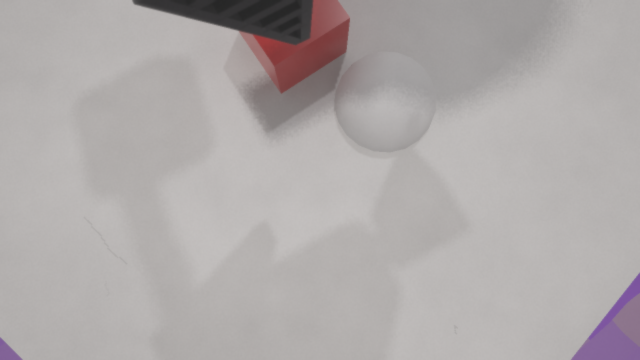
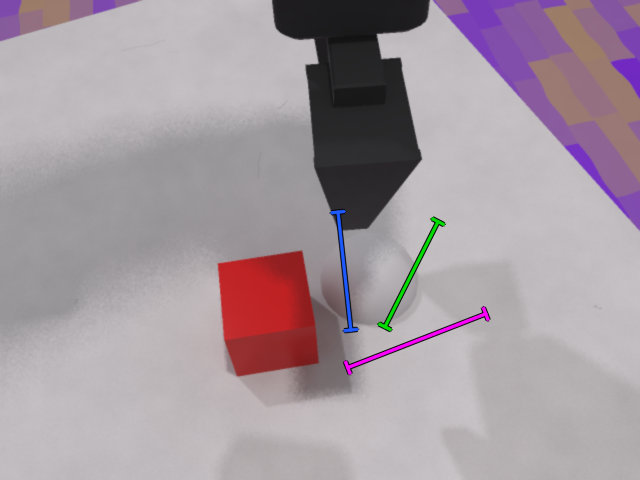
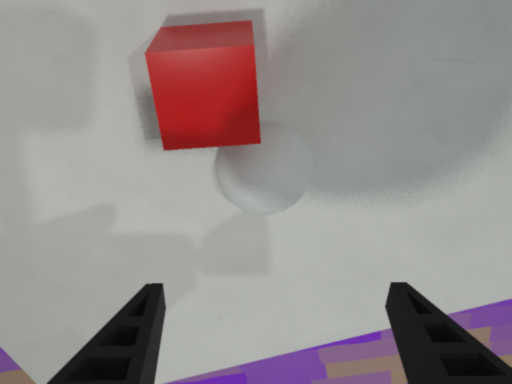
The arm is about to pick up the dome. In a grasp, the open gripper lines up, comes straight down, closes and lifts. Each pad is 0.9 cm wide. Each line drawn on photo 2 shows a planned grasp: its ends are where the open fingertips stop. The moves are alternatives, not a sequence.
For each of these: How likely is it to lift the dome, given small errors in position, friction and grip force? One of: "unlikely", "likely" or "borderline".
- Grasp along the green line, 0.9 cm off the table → unlikely
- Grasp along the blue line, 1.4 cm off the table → unlikely
